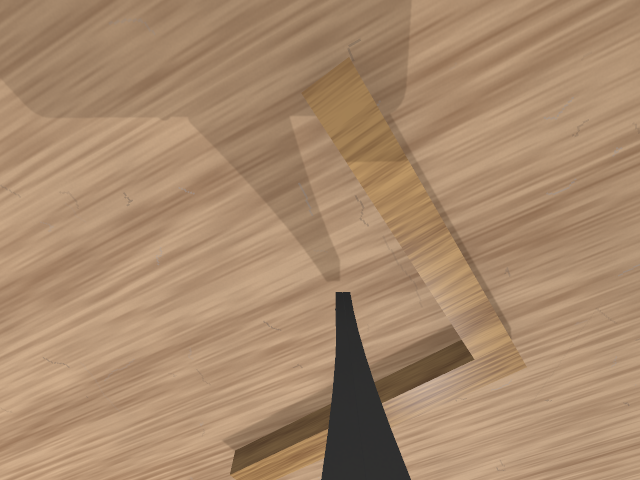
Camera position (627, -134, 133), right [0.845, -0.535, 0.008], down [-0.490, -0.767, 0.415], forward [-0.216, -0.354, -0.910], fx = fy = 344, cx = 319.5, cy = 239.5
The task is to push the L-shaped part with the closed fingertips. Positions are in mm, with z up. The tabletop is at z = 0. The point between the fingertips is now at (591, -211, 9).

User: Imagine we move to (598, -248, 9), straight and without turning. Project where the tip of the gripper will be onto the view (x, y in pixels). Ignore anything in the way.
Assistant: (397, 347)

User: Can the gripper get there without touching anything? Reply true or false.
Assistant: true
